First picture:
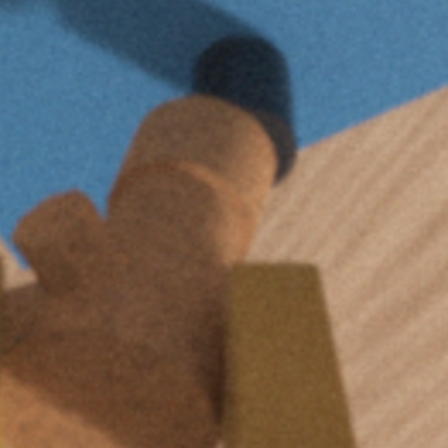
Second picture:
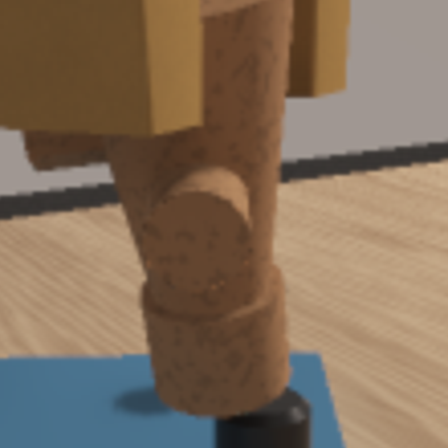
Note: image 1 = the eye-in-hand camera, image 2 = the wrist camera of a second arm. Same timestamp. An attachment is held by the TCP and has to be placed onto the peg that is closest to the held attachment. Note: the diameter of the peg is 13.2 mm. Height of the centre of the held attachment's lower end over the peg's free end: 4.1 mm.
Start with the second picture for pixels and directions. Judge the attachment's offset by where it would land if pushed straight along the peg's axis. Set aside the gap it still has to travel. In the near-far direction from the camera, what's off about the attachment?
It's too near the camera.
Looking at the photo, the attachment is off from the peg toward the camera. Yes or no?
Yes
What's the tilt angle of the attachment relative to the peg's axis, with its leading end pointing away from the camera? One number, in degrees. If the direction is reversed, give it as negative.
12
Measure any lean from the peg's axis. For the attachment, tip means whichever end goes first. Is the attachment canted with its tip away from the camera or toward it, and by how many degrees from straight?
Tip away from the camera, 12°
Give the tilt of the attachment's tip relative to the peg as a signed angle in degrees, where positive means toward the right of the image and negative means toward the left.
+5°
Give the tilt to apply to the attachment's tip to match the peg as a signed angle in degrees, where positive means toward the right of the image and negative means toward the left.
-5°
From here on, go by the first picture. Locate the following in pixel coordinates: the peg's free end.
(245, 159)
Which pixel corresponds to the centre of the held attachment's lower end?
(204, 156)
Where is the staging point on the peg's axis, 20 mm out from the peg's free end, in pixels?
(250, 258)
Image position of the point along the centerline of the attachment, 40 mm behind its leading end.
(120, 374)
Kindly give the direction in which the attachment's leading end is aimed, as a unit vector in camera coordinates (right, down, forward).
[0.26, -0.65, 0.72]
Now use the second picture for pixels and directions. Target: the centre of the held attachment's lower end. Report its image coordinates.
(222, 379)
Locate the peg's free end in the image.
(262, 398)
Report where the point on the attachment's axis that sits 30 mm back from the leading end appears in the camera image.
(194, 154)
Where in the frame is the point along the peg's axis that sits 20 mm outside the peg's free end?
(263, 250)
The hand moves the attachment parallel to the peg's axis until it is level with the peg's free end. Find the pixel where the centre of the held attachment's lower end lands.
(222, 408)
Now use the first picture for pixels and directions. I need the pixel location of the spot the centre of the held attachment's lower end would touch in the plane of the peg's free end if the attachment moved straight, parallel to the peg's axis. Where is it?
(203, 137)
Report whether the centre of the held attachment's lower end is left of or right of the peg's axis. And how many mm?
left, 5.0 mm
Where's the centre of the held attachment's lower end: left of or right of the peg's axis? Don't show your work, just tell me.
left
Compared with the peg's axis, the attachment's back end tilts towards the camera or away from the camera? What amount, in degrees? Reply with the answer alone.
0°
